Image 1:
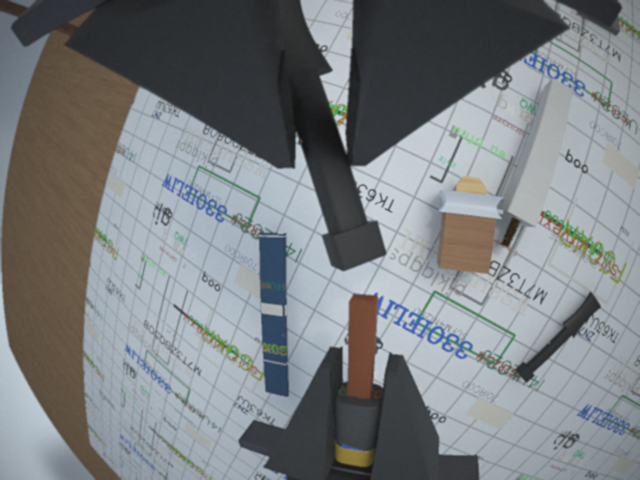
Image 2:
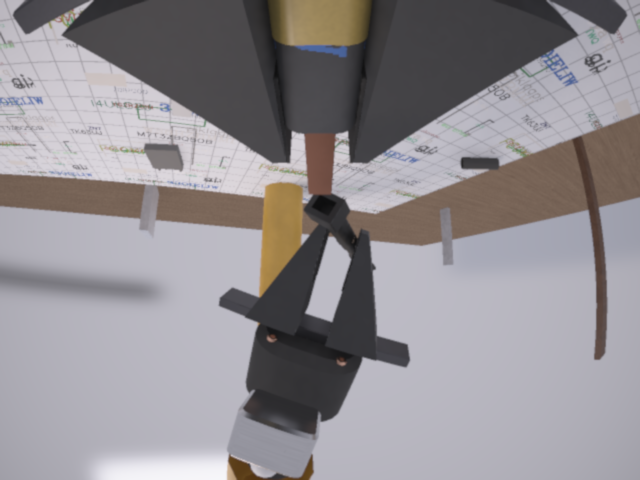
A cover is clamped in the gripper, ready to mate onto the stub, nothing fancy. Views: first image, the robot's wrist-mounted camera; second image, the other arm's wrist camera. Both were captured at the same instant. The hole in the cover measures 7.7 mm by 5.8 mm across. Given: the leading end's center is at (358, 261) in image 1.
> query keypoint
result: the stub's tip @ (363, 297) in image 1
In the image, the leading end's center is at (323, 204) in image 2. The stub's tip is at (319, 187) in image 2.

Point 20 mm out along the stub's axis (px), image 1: (364, 224)
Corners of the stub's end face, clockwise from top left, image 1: (353, 292), (377, 294), (374, 301), (349, 299)
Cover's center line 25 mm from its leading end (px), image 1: (329, 167)
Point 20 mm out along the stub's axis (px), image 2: (319, 213)
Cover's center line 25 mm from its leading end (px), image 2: (340, 228)
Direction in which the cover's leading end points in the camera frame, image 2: [-0.29, -0.30, -0.91]
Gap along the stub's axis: 10.6 mm
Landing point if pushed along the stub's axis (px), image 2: (324, 190)
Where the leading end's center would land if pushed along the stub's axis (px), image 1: (358, 298)
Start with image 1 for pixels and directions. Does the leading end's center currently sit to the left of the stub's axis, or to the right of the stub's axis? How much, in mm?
Left, 1.6 mm
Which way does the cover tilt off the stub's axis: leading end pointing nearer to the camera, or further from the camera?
Nearer
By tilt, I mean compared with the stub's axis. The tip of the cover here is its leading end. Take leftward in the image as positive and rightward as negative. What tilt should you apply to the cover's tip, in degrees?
16°
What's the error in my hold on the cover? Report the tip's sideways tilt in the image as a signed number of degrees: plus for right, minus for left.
16°
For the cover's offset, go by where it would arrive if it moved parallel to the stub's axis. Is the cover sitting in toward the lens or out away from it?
in
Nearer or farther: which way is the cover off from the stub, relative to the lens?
Nearer
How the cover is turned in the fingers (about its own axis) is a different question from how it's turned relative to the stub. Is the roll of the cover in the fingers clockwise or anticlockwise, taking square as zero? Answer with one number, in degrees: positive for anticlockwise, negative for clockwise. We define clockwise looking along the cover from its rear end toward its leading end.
15
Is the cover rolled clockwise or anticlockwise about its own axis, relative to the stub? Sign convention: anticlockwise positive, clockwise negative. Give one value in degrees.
34
